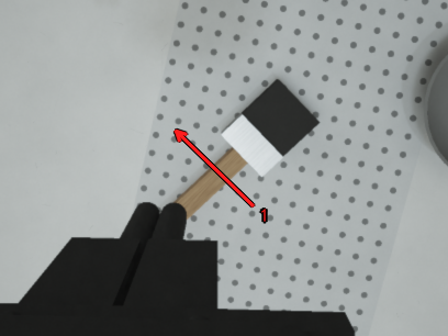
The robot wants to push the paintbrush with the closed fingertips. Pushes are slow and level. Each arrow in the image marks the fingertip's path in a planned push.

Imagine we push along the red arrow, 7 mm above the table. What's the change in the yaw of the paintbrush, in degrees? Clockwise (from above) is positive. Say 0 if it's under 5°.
45
